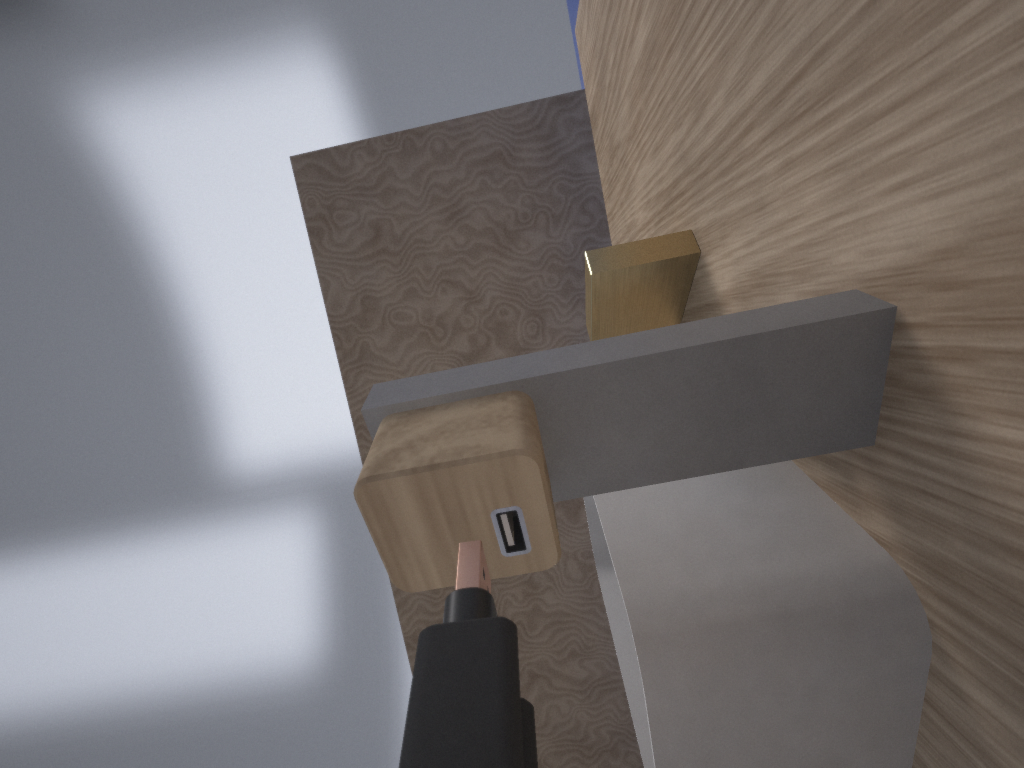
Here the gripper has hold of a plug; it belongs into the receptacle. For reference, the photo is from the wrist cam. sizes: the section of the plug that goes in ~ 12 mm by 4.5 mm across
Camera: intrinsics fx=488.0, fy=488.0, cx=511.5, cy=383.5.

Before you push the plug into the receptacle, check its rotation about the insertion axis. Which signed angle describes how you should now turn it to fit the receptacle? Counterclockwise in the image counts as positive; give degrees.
+3°
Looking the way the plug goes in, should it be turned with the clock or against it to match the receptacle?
Against it
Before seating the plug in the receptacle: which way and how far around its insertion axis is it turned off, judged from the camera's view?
clockwise 3°
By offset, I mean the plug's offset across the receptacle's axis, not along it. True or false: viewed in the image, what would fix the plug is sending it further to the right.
True
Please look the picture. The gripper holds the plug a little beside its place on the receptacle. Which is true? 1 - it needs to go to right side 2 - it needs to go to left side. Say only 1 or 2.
1
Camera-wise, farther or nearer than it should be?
Nearer
